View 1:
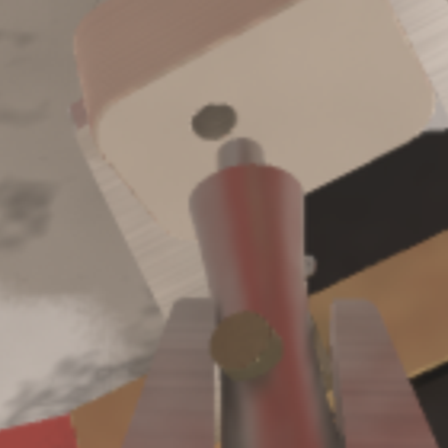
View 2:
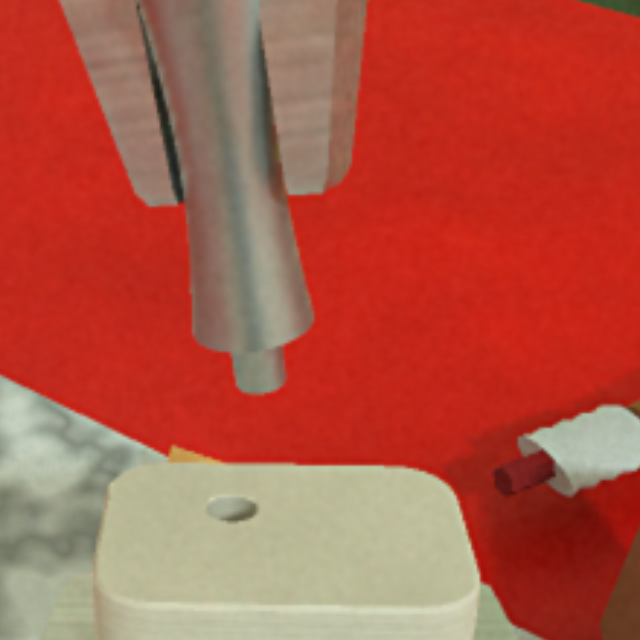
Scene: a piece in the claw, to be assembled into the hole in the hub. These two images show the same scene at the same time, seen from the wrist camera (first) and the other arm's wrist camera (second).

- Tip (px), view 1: [239, 153]
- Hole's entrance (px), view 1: [214, 122]
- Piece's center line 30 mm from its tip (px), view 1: [274, 408]
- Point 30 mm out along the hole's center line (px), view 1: [277, 322]
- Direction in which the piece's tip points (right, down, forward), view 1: [-0.06, -0.81, 0.59]
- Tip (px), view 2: [261, 381]
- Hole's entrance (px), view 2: [232, 507]
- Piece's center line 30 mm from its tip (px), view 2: [216, 64]
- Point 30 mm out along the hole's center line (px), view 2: [238, 205]
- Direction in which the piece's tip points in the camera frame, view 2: [0.15, 0.79, 0.59]
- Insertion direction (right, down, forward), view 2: [-0.01, 0.84, 0.54]
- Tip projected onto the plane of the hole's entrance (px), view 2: [258, 484]
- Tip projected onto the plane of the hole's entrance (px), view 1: [216, 83]

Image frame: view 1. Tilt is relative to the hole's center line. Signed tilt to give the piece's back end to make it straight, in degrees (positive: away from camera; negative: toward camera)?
-6°

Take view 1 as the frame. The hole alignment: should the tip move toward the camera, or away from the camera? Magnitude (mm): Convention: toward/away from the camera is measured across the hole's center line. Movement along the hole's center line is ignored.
Away, 5 mm

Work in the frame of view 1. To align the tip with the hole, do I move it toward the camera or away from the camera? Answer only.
Away

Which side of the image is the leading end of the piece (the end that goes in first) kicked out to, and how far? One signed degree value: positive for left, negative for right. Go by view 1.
-8°

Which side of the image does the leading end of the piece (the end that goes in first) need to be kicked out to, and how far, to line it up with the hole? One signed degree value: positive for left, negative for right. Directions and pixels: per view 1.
8°
